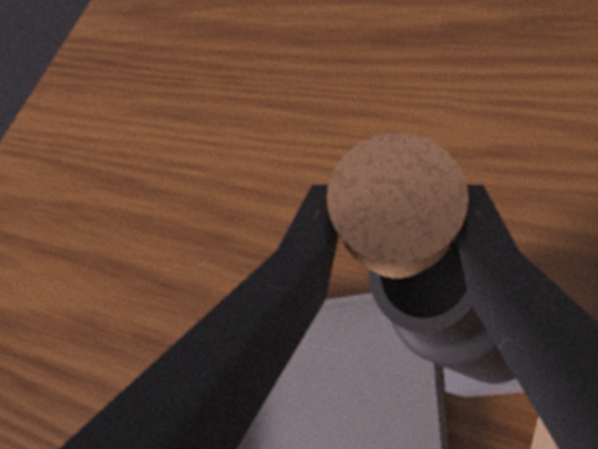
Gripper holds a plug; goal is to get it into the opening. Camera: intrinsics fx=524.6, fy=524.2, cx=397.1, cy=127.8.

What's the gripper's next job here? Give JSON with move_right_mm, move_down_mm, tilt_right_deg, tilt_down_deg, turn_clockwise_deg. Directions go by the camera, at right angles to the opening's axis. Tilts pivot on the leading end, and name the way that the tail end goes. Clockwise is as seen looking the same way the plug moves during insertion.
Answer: {"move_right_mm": -0.8, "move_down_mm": 1.6, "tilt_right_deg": -18, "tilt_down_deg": 0, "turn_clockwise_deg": 0}
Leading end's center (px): (397, 232)
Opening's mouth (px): (425, 268)
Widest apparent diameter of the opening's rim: 97 px
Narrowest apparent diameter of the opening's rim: 90 px
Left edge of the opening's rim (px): (380, 272)
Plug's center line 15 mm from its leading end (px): (397, 208)
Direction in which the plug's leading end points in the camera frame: [0.00, 0.50, 0.86]
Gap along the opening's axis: 27 mm
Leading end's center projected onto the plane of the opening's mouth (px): (427, 262)
